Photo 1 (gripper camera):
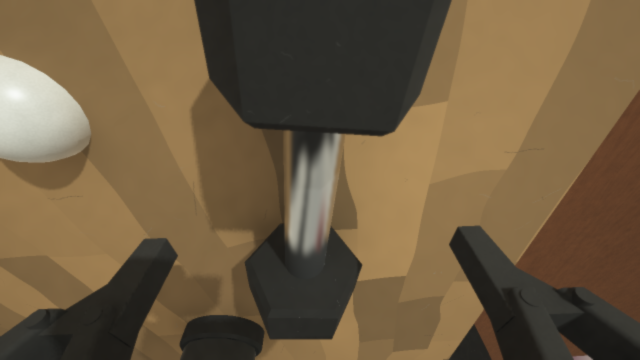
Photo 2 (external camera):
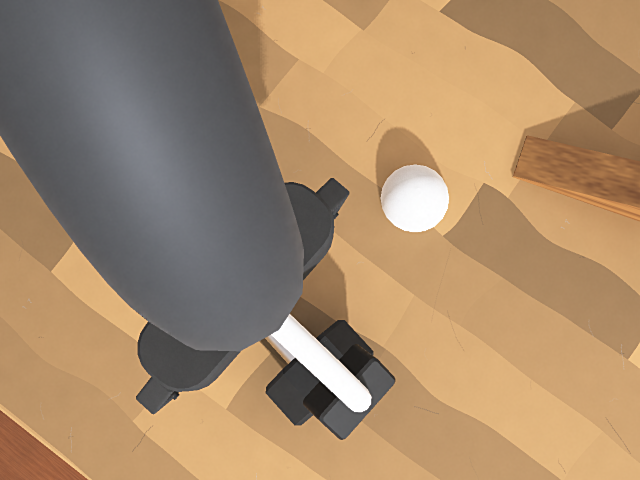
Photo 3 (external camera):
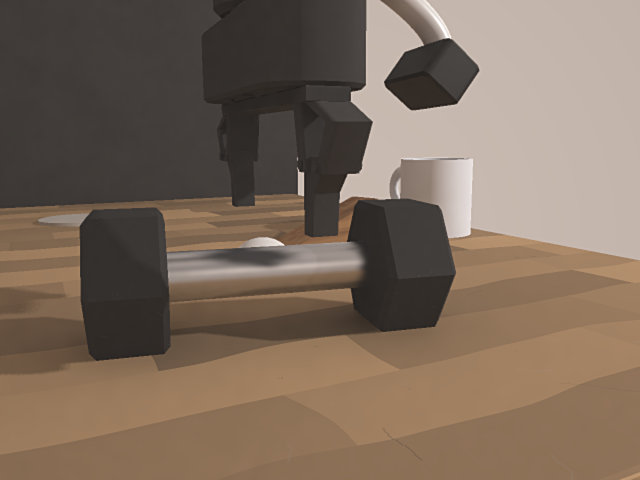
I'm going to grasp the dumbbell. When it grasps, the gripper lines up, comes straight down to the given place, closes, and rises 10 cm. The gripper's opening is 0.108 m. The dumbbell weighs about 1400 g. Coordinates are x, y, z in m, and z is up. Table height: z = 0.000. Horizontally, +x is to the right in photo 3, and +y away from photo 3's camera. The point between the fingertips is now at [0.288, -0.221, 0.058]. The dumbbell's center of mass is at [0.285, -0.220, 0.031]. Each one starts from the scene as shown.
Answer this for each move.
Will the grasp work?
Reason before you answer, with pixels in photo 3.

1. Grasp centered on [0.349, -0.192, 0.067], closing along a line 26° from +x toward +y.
Open fingertips: [301, 197] and [474, 189]
Their height above the table: 0.067 m
Way in: clear.
Between the pads: nothing. They close 0.004 m short of it.
Answer: No

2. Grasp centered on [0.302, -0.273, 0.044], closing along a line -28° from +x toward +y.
Open fingertips: [196, 256] and [431, 281]
Their height above the table: 0.044 m
Way in: clear.
Between the pads: nothing. They close 0.050 m to the side of it.
Answer: No
